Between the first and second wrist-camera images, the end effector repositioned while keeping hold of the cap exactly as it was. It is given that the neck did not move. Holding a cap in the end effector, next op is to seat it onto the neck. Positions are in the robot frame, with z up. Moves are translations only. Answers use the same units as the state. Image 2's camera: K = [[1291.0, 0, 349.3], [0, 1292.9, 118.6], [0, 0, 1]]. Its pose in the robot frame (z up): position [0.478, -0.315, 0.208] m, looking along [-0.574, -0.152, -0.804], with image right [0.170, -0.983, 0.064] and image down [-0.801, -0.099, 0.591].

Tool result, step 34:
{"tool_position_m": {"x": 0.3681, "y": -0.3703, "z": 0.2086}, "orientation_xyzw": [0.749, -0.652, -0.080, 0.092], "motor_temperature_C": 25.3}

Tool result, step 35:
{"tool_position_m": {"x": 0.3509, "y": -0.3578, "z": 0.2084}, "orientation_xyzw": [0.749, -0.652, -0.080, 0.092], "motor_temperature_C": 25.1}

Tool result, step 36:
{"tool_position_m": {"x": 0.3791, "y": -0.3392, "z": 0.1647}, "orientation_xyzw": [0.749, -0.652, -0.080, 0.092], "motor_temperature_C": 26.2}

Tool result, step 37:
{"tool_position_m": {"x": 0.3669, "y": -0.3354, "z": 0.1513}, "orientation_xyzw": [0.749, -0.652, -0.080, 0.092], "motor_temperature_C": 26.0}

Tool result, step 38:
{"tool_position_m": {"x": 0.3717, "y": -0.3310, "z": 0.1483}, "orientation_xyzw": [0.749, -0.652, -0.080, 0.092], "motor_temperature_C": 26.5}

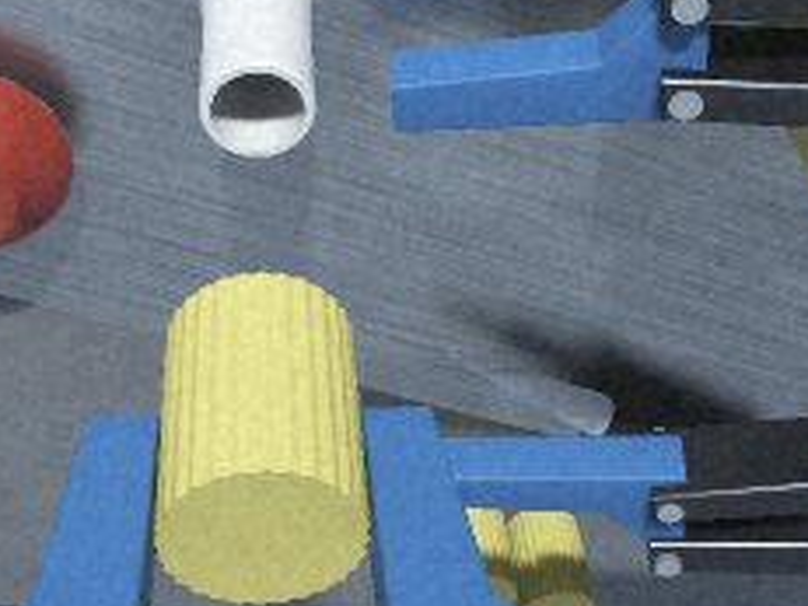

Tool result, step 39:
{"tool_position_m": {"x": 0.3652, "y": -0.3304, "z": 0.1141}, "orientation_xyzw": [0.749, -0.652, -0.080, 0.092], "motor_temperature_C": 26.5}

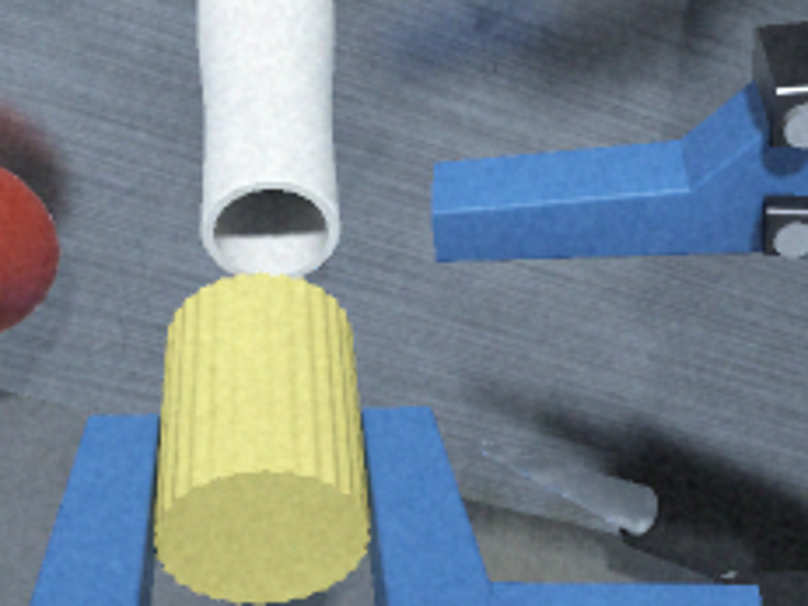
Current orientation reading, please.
[0.749, -0.652, -0.080, 0.092]
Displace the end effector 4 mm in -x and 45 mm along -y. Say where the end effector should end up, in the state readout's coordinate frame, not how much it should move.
{"x": 0.3612, "y": -0.3754, "z": 0.1141}
